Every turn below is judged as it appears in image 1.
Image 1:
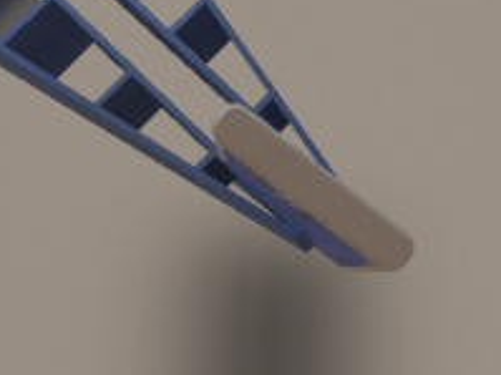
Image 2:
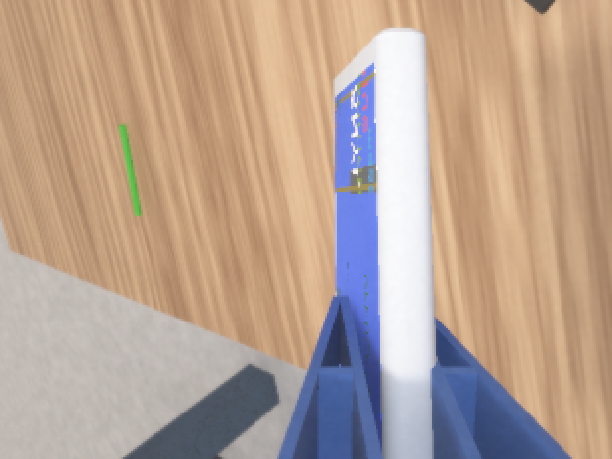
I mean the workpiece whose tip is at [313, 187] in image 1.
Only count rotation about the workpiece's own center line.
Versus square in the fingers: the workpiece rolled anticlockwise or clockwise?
Anticlockwise
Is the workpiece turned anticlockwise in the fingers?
Yes
